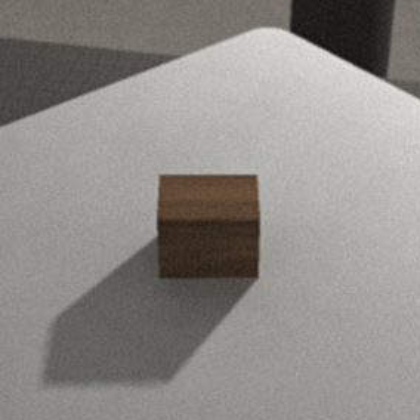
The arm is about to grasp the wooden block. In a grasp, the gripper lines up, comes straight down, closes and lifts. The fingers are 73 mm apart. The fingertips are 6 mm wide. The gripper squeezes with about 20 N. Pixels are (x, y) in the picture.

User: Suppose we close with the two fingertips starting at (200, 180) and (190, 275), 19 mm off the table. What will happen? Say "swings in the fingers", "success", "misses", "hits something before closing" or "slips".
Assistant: success
